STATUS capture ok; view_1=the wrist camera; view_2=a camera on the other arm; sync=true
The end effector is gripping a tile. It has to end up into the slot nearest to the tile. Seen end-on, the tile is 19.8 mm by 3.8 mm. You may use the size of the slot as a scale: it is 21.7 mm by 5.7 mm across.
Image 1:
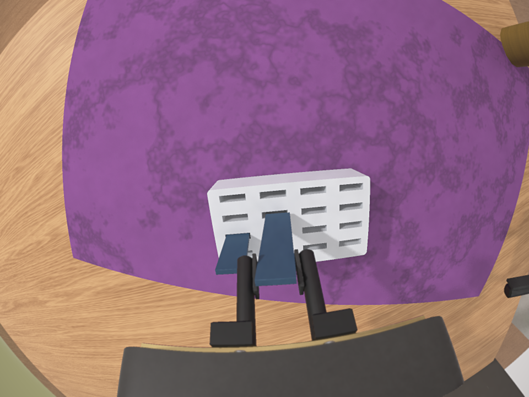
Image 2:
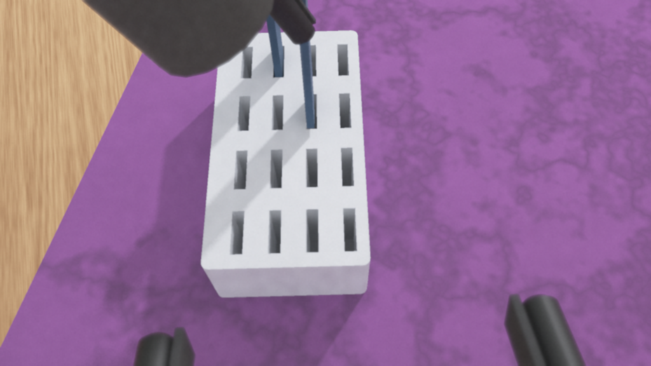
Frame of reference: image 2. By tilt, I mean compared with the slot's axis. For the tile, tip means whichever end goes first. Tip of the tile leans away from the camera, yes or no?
No
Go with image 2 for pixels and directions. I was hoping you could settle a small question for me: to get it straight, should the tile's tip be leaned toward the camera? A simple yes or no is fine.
No
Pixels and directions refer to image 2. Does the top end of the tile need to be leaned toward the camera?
Yes
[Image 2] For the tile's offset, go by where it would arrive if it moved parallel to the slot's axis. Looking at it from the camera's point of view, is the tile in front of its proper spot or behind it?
front
